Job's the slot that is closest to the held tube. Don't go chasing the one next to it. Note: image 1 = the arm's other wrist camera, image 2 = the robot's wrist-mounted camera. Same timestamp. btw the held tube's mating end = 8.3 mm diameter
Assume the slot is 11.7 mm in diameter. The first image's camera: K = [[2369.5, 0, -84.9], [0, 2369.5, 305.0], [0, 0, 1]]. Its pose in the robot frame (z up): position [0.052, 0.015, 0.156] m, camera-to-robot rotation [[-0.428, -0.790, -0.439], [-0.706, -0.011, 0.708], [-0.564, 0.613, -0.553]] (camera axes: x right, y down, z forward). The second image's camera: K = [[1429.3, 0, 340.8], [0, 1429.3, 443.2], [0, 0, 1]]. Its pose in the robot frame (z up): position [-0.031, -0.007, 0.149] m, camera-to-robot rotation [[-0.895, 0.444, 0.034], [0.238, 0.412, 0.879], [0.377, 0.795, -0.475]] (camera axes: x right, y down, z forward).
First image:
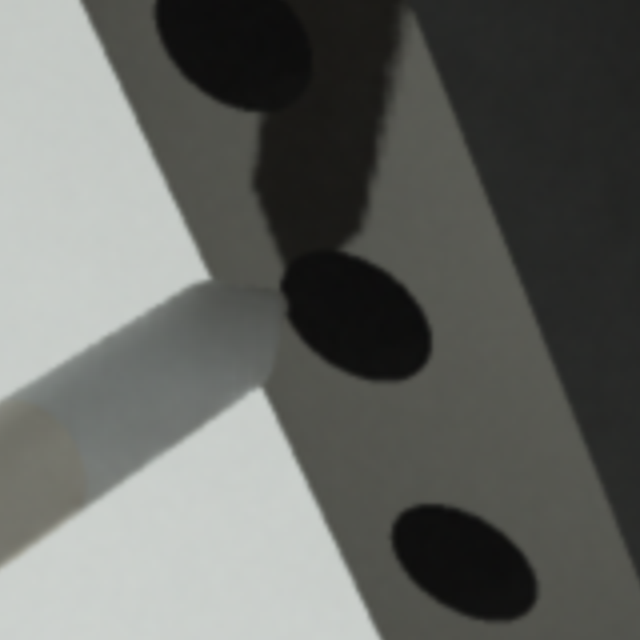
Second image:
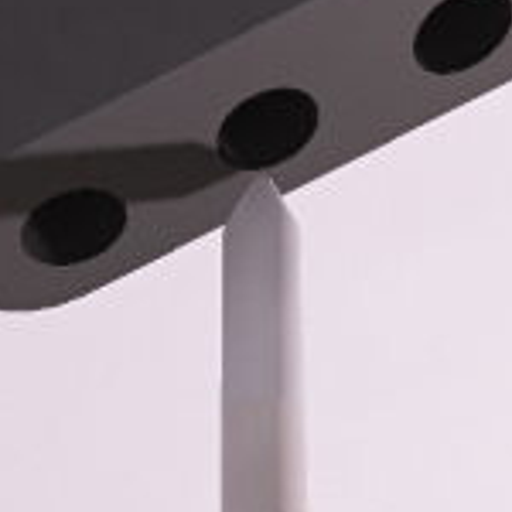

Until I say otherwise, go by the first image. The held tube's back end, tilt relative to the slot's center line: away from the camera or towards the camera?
towards

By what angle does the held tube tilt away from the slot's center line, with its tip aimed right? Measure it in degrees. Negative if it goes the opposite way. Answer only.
+10

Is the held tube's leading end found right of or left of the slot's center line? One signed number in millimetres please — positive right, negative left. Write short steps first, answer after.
Tip at (274, 303), slot at (354, 317)
Gap along the axis ≈ 2.4 mm
Pushed straight in, it lands at (291, 282)
Its miss has a component of 71.9 px left
Scale that way ≈ 14.52 px/mm
Offset = 71.9 / 14.52 = 5.0 mm
Answer: -5.0
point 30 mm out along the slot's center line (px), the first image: (132, 614)
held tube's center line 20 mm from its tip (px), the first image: (120, 404)
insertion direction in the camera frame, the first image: [0.56, -0.61, 0.55]
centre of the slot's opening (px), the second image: (268, 130)
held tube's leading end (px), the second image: (261, 181)
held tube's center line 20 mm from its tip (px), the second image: (263, 332)
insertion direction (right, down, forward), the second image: [-0.38, -0.80, 0.47]
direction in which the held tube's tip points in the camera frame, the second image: [-0.04, -0.85, 0.53]
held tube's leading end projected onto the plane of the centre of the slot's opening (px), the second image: (253, 165)
